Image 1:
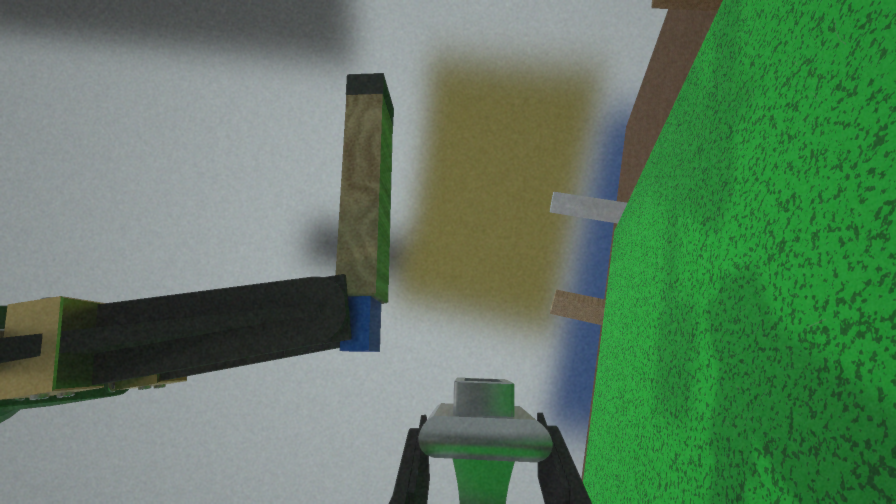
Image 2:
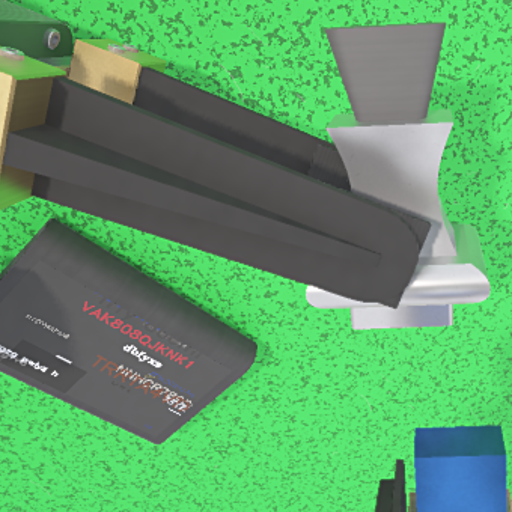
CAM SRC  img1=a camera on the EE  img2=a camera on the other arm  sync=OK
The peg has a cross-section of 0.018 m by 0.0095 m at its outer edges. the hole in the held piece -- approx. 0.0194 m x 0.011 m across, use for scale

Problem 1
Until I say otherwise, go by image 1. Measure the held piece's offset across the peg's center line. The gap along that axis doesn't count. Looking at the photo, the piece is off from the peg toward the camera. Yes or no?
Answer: Yes
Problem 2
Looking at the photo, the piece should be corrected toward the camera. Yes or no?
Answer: No
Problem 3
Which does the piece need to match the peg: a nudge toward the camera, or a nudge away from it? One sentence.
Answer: It needs a nudge away from the camera.
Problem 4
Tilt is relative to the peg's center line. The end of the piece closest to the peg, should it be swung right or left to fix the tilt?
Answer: It should be swung left.
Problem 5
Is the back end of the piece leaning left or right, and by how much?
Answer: Left, 3°
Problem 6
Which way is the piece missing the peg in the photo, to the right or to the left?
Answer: It's missing it to the right.
